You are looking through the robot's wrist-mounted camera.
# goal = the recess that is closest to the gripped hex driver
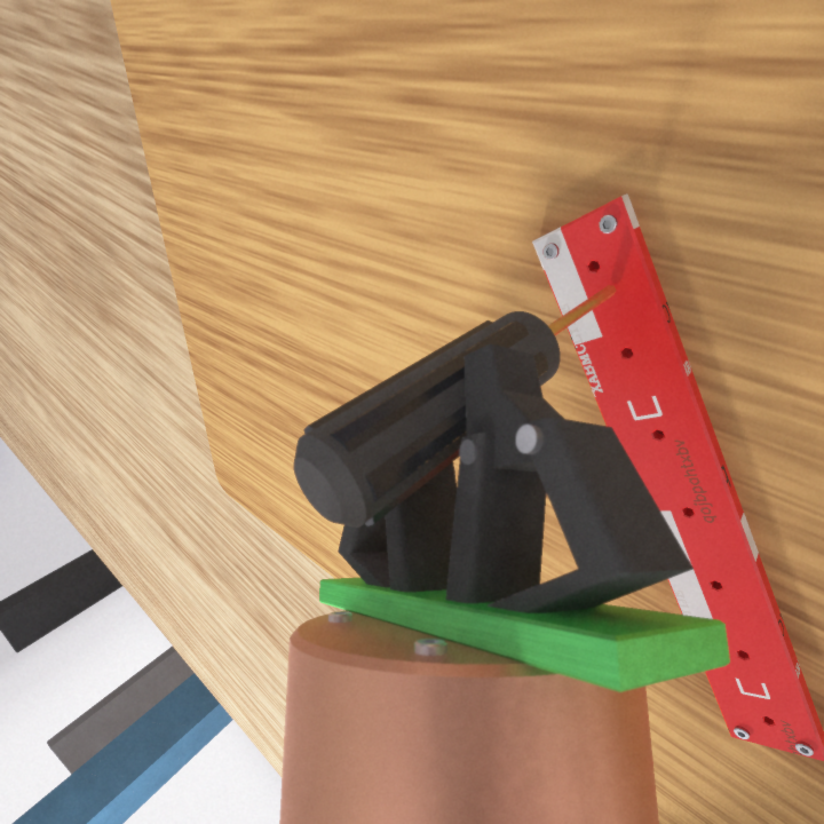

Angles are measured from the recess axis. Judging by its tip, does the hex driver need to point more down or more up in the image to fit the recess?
down
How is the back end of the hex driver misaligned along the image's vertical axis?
Tilted down
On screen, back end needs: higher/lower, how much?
Higher, 6°
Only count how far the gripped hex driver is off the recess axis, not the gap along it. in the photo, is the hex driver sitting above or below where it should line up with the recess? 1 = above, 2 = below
2
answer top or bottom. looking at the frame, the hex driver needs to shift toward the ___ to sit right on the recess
top
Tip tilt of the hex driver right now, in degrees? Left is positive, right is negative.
-5°
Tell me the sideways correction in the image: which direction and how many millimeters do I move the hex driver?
Left, 7 mm
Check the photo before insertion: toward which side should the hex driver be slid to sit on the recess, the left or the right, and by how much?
The left, 7 mm
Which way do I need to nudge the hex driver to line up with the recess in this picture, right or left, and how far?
Left, 7 mm
